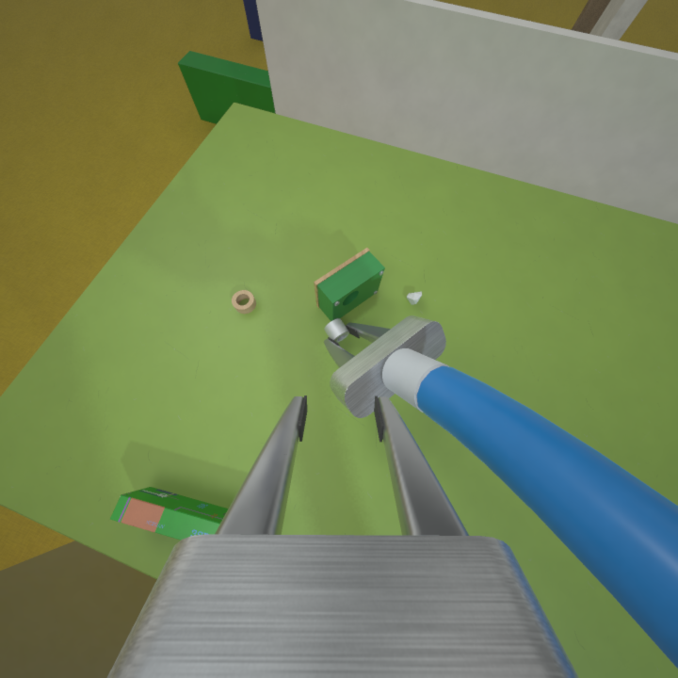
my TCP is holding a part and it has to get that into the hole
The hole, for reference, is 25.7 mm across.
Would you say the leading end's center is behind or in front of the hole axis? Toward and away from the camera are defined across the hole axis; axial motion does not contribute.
Behind

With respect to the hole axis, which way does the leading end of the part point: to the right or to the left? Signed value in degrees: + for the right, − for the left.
6

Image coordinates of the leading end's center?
(332, 324)

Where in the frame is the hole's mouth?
(350, 298)

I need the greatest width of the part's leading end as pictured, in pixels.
19 px

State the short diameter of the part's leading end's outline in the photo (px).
6 px

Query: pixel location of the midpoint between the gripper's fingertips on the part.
(338, 334)

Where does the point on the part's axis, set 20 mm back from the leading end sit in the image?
(340, 336)

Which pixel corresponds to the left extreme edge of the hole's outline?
(342, 305)

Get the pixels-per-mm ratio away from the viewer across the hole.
0.3

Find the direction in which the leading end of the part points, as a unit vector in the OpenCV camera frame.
[-0.53, -0.80, 0.27]

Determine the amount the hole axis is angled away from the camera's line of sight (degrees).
70 degrees

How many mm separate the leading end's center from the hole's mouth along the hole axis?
6 mm

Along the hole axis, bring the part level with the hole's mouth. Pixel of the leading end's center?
(329, 321)

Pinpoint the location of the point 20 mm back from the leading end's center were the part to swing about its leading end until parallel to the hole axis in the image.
(342, 336)
